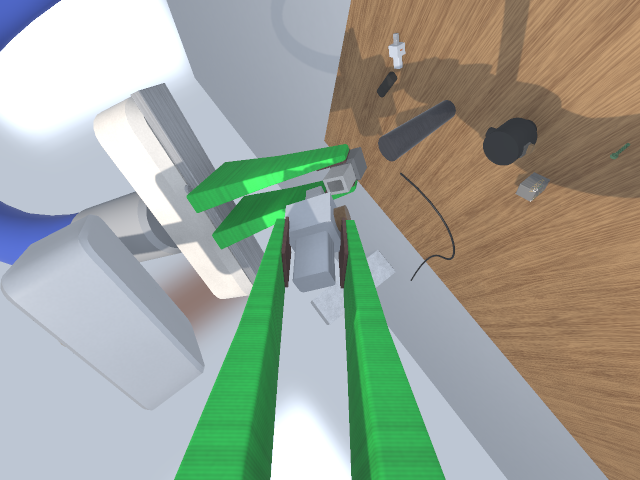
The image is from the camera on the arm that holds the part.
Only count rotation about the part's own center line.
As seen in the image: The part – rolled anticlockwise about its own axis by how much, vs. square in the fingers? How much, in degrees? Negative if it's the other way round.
23
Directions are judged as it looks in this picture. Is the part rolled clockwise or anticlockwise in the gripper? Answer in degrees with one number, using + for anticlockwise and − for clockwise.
23
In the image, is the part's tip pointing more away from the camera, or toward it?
away
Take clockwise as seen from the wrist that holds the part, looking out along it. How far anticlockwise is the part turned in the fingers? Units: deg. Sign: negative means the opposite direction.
23
